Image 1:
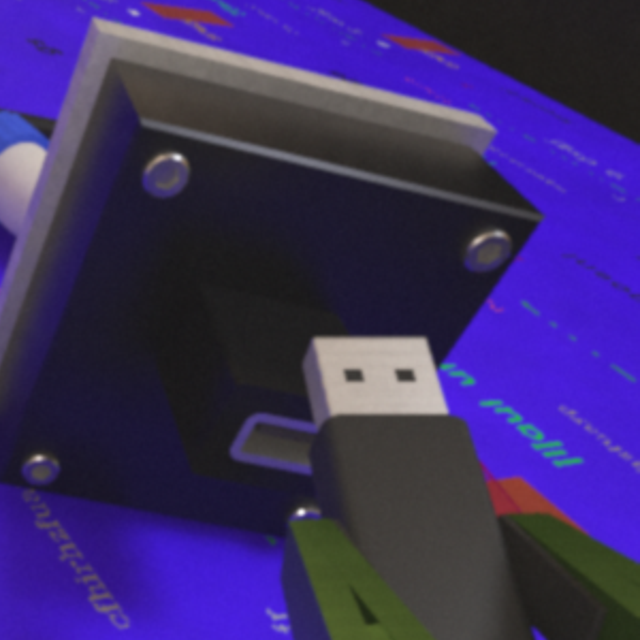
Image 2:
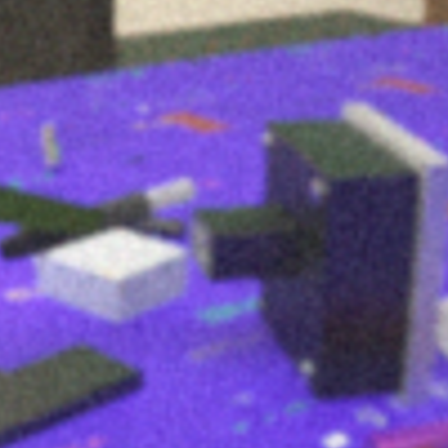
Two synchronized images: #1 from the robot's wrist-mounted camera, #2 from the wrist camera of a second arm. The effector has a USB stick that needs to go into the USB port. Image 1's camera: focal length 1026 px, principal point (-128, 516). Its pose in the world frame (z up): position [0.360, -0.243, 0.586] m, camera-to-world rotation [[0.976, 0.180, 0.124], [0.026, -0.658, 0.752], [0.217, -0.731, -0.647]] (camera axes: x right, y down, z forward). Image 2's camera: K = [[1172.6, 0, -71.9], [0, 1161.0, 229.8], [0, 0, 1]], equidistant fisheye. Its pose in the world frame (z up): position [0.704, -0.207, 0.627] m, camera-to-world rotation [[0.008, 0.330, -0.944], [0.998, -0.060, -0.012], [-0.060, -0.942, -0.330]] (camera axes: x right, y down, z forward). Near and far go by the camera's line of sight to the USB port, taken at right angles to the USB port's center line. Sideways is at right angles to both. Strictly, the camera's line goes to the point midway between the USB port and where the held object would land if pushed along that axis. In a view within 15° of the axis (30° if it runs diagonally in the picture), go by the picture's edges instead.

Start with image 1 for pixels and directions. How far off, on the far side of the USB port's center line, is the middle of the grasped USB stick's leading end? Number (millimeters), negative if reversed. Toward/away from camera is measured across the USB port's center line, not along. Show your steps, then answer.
Image 1: tip at (362, 350), USB port at (293, 445)
Image 2: tip at (191, 188), USB port at (200, 245)
Let g be the gap along the axis, d the offset away from image 1's camera, and s the offset to the right in image 1
s ≈ 11.3 mm
In image 1 it looks -6.8 mm out along the axis: 0.67 g + 0.74 d - 0.05 s = -6.8
In image 2 it looks 1.2 mm out along the axis: 0.98 g - 0.1 d - 0.19 s = 1.2
Solving: g = 2.3 mm, d = -10.5 mm
Answer: -10.5

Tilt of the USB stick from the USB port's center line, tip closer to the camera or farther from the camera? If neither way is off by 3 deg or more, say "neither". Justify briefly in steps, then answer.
If it were straight, the USB stick would be seen about 39° from end-on
It's seen about 50° from end-on
Its tail end leans 50 - 39 = 11° farther from the camera, so its tip points closer to the camera
Answer: Closer

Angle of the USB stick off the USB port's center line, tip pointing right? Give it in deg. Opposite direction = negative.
11

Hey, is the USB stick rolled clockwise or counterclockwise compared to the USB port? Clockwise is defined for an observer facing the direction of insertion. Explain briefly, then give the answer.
Across its tip, its midline runs from (306, 350) to (418, 350)
Matched to the USB port, that would run from (313, 340) to (411, 360)
So it's rolled about 16° counterclockwise
Answer: Counterclockwise

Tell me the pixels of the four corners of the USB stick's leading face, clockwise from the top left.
(312, 336), (426, 336), (411, 364), (301, 364)

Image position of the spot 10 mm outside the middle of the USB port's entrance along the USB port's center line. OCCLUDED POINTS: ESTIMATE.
(318, 498)

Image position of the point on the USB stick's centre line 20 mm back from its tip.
(400, 497)

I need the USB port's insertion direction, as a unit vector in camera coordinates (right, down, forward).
[0.03, -0.66, 0.75]

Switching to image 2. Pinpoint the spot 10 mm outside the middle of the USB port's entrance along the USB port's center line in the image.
(162, 247)

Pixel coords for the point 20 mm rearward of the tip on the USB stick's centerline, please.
(117, 212)

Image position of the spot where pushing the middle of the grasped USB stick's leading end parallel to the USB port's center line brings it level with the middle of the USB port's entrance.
(200, 187)

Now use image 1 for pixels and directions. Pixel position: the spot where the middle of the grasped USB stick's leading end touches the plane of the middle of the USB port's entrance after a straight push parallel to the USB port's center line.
(355, 339)

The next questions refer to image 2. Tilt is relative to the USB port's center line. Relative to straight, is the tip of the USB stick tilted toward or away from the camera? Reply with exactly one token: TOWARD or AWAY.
TOWARD

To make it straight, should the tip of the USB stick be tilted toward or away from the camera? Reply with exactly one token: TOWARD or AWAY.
AWAY
